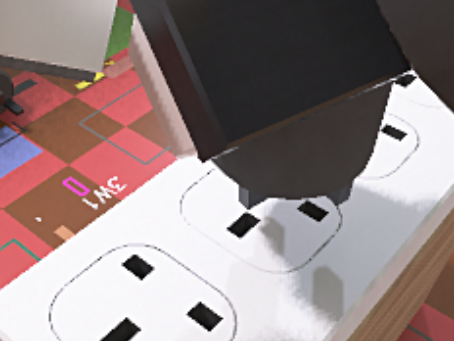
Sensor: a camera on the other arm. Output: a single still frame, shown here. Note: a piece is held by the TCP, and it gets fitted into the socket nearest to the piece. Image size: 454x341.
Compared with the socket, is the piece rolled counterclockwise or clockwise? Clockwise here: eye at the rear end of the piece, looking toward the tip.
Clockwise

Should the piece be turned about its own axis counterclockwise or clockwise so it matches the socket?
Counterclockwise

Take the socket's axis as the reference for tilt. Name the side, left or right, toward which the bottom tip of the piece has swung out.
right

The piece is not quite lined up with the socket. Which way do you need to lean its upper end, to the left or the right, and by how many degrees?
To the right, 3.2°

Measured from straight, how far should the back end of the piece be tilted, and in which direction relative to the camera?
6.3°, away from the camera

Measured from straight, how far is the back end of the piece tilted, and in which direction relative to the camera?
6.3°, toward the camera

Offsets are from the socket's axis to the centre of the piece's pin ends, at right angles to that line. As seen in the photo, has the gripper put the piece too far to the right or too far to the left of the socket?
It has put it too far to the right.

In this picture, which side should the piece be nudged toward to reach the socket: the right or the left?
It should be nudged toward the left.
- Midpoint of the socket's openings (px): (260,209)
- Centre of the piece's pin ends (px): (278,186)
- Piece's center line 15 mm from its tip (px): (282,146)
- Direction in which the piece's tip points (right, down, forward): [0.07, 0.59, 0.80]
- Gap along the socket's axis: 9.1 mm
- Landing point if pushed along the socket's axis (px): (273,210)
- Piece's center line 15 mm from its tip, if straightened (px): (286,142)
